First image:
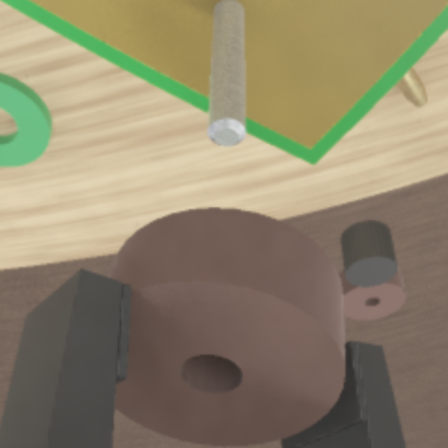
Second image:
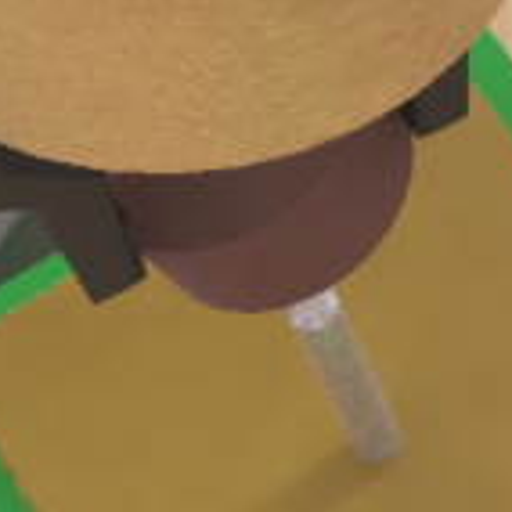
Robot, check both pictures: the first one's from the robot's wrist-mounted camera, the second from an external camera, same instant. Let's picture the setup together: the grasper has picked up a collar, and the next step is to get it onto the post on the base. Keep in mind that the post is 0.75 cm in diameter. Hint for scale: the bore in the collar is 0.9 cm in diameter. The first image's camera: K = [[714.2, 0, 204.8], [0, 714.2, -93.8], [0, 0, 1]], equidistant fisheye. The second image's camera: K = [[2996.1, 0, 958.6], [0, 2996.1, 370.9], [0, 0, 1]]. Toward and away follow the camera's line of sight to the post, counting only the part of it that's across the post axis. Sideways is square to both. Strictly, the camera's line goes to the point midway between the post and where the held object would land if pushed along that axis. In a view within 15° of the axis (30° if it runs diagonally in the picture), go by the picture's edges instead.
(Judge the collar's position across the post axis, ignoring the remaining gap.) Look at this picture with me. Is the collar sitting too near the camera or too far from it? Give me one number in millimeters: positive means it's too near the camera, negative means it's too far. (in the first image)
-5 mm

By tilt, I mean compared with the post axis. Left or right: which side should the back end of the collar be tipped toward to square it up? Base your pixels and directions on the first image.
Right

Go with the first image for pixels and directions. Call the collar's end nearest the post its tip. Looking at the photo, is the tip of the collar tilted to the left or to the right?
To the right.

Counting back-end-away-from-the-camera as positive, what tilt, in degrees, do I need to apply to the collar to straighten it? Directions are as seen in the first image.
12 degrees

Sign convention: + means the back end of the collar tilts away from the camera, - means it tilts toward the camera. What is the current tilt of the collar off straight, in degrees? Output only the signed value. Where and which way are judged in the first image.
-12

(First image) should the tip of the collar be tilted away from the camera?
no
